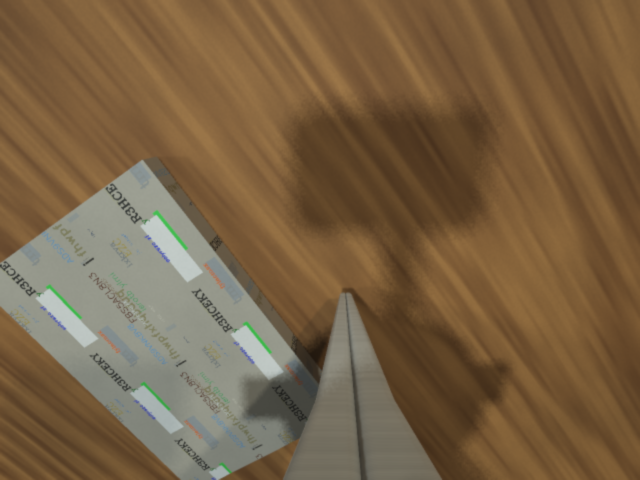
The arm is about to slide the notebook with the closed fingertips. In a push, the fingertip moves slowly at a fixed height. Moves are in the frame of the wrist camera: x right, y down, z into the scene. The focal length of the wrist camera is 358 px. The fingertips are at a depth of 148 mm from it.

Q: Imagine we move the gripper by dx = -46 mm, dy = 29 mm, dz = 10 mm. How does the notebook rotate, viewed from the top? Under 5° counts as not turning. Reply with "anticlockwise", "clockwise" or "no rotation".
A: clockwise

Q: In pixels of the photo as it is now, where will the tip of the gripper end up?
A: (239, 360)

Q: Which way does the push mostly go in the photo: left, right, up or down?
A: left

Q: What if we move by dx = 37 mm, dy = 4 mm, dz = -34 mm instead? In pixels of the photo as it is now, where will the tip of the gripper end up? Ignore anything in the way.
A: (468, 328)

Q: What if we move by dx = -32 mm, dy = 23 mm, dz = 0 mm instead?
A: (266, 353)

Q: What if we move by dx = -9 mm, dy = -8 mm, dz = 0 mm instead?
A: (322, 277)

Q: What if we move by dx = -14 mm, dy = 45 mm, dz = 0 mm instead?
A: (312, 407)
